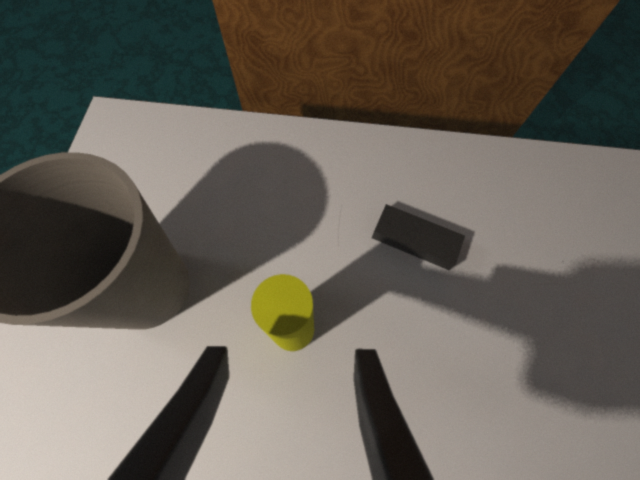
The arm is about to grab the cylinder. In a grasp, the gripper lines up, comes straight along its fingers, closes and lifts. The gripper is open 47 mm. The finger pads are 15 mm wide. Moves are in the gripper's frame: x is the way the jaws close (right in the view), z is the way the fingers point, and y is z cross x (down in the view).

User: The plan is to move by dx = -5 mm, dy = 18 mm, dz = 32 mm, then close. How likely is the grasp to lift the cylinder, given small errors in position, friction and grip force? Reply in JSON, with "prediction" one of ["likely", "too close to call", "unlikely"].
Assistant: {"prediction": "unlikely"}

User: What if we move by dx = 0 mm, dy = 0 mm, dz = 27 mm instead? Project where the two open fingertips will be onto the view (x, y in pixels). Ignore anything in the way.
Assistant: (244, 324) and (348, 326)

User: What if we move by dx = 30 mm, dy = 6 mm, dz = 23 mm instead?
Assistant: (310, 341) and (417, 343)
